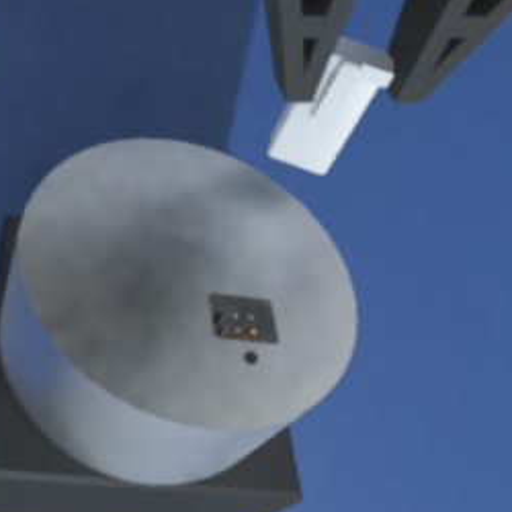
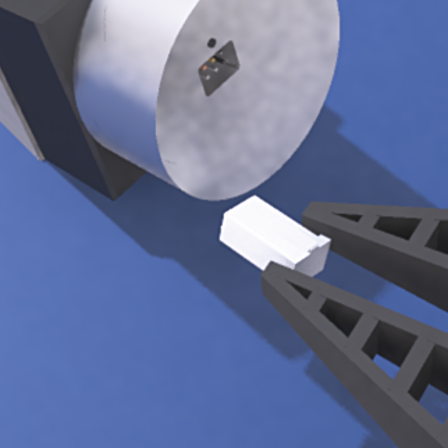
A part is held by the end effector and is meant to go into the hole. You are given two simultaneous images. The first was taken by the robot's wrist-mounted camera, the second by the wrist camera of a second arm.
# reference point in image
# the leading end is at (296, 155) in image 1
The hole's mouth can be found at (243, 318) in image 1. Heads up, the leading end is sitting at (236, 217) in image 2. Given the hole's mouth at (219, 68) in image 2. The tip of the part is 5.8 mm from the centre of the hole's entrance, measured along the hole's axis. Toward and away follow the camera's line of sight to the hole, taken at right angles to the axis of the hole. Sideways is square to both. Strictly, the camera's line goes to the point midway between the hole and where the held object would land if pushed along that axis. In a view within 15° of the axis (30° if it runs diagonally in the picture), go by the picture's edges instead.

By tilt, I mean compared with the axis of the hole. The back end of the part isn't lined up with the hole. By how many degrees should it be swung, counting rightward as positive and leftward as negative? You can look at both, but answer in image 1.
+6°

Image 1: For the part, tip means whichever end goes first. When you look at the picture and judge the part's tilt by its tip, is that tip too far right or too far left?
The tip is too far right.

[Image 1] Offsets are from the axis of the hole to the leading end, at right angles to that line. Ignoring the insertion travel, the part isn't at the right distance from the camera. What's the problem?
It's too far from the camera.

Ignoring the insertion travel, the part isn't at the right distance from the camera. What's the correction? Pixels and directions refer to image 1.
Bring it closer to the camera.

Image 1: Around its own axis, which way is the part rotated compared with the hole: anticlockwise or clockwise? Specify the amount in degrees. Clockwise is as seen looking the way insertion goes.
21° clockwise

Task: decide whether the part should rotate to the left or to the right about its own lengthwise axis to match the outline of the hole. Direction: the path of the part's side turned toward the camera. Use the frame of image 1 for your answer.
right

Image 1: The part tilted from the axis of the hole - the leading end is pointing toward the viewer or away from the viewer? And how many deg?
8° toward

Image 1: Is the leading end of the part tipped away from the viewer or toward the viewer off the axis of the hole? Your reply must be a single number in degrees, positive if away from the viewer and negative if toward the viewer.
-8

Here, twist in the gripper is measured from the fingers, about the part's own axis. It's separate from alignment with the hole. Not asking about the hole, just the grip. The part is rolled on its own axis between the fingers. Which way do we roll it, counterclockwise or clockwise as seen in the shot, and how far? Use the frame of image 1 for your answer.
Counterclockwise, 20°

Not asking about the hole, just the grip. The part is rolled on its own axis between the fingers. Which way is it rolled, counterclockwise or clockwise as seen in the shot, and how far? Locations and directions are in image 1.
Clockwise, 20°

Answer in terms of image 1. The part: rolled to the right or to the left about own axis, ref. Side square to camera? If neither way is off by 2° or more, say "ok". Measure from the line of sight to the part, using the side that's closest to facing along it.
right
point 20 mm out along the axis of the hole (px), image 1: (316, 233)
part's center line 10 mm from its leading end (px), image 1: (327, 100)
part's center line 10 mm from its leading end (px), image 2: (276, 244)
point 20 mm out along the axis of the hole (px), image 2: (301, 102)
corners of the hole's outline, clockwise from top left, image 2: (196, 69), (231, 38), (240, 67), (206, 98)
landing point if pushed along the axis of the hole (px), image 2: (216, 205)
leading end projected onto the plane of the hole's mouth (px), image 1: (279, 179)

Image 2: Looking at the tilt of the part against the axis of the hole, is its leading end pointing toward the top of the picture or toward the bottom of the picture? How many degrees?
5° up

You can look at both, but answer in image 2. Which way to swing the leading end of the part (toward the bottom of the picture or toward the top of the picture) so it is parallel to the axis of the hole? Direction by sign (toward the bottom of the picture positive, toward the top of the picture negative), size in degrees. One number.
+5
